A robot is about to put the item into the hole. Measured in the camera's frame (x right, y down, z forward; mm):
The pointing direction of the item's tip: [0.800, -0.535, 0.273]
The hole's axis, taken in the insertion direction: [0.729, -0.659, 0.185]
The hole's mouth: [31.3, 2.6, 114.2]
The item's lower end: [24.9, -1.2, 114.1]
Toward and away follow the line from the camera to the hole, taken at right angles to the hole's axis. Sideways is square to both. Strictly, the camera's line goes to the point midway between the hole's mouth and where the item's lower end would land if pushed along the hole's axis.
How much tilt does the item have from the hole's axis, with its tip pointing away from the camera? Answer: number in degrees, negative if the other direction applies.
7

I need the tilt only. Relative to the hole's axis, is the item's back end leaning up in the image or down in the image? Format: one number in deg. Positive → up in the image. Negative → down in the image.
7

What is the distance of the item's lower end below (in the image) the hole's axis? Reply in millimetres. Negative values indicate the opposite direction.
-7
